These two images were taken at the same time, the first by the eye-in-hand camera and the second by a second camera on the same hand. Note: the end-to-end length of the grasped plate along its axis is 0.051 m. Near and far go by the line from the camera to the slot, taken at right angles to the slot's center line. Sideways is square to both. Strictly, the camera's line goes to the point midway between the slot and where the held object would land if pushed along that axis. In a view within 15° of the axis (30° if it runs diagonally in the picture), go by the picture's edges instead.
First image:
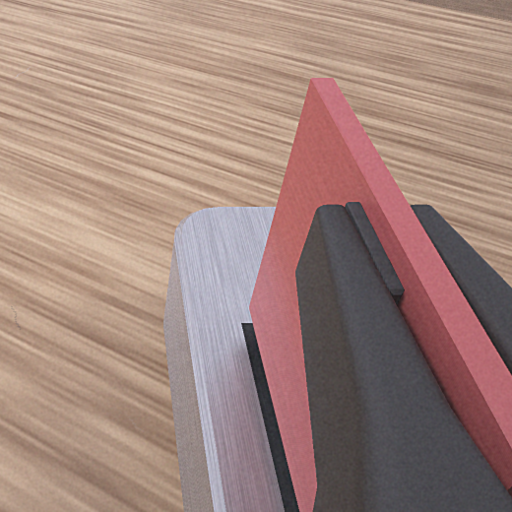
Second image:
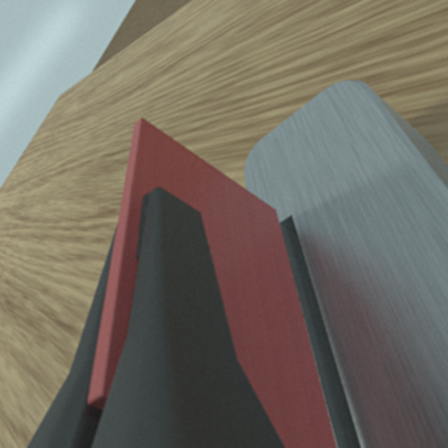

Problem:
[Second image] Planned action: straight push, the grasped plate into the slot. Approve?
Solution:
Yes. It's lined up and straight, so guide it straight in.
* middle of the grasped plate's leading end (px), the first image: (292, 444)
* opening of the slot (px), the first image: (287, 461)
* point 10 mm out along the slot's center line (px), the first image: (301, 431)
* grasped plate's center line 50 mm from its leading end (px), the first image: (396, 214)
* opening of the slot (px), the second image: (315, 325)
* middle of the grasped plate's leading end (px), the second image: (297, 316)
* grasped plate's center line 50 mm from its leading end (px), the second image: (125, 215)
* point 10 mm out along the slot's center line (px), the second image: (286, 308)
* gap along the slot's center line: 6 mm
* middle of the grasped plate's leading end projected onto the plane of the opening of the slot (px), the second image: (313, 325)
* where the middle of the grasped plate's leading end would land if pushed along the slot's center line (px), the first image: (284, 460)
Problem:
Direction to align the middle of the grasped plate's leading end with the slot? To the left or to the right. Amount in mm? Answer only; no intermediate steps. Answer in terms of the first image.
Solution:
0 mm
